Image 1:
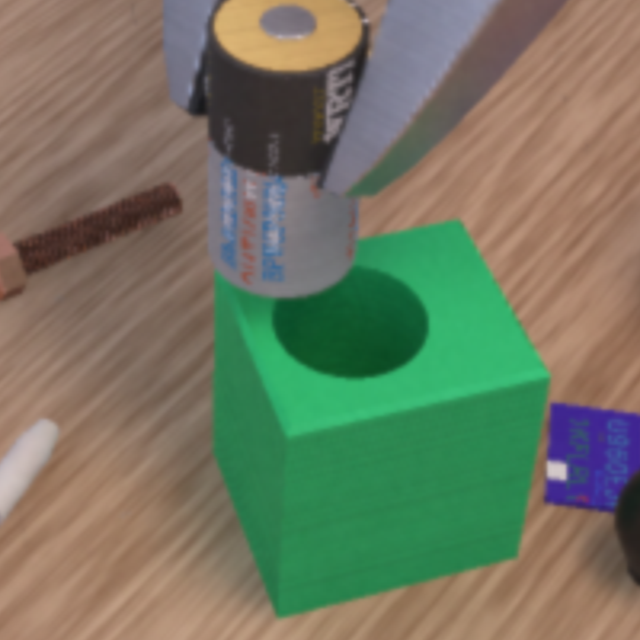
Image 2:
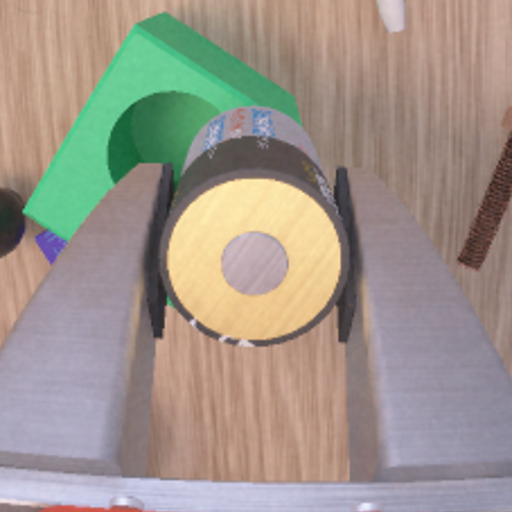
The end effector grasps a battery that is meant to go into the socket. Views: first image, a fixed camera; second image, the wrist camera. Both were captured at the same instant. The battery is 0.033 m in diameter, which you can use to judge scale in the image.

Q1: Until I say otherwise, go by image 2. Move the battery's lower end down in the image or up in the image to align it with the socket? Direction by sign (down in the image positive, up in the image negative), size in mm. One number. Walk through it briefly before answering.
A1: Leading end at x=252, y=171, socket at x=172, y=157
Gap along the axis ≈ 8.6 mm
Pushed straight in, it lands at x=252, y=163
Its miss has a component of 5.4 px down in the image
Scale that way ≈ 3.78 px/mm
Offset = 5.4 / 3.78 = 1.4 mm
Answer: -1.4
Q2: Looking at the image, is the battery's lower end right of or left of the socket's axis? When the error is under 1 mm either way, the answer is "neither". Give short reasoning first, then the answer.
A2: Leading end at x=252, y=171, socket at x=172, y=157
Gap along the axis ≈ 8.6 mm
Pushed straight in, it lands at x=252, y=163
Its miss has a component of 79.7 px right
Scale that way ≈ 3.87 px/mm
Offset = 79.7 / 3.87 = 20.6 mm
Answer: Right
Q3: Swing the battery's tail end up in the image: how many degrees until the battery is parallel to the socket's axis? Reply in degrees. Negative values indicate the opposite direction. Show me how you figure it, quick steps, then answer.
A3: Leading end at x=252, y=171
50 mm back along its center line: x=253, y=240
If it were straight, that would be at x=249, y=240
The difference has a component of 0.1 px down in the image
At about 5.12 px/mm, that's 0.1 / 5.12 = 0.0 mm
Its tail end leans asin(0.0 / 50) = 0° that way
Answer: 0
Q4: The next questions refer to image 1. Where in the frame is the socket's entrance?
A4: x=350, y=320
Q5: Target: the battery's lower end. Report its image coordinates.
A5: x=282, y=246
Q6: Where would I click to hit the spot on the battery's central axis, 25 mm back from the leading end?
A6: x=284, y=161
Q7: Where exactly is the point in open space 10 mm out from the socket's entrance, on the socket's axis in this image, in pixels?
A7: x=353, y=288
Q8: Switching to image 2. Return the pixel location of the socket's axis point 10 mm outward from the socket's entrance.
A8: x=168, y=167
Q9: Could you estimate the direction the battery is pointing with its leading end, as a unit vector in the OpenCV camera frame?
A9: [-0.01, -0.25, 0.97]
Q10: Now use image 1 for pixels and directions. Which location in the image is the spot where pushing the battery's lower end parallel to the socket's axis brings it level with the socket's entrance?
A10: x=281, y=274
